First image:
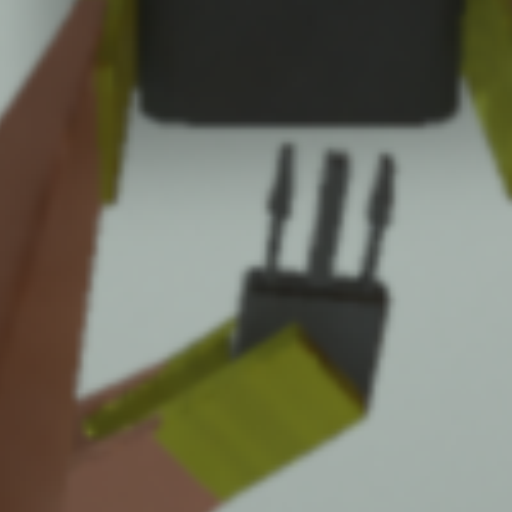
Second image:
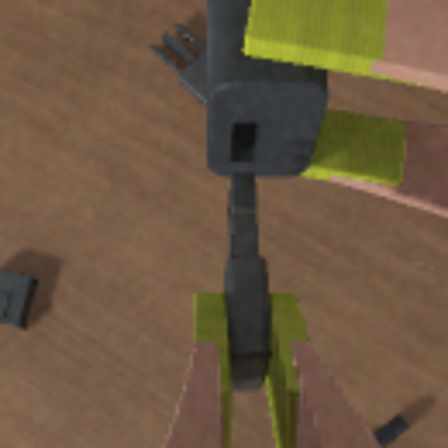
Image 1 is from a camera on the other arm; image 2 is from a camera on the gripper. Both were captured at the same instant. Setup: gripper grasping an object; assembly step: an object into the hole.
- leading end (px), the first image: (338, 155)
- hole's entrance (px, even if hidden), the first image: (318, 90)
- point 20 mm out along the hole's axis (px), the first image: (314, 219)
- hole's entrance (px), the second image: (244, 143)
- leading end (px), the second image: (241, 191)
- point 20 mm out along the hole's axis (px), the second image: (246, 227)
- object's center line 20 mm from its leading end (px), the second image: (243, 274)
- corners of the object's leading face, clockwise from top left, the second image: (230, 171), (255, 171), (250, 210), (227, 210)
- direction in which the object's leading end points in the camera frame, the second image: [-0.01, -0.87, 0.50]
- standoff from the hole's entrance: 10 mm
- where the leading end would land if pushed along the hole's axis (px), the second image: (240, 150)
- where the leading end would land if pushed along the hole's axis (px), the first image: (340, 88)

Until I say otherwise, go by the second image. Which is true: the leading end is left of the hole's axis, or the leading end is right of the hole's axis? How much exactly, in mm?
1 mm left

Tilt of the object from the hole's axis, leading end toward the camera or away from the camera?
away

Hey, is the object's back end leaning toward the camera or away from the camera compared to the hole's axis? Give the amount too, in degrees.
7 degrees toward

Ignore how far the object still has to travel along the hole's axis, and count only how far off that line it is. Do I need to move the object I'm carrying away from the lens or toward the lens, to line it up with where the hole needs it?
I need to move it toward the lens.

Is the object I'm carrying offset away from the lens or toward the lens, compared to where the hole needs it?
It's offset away from the lens.
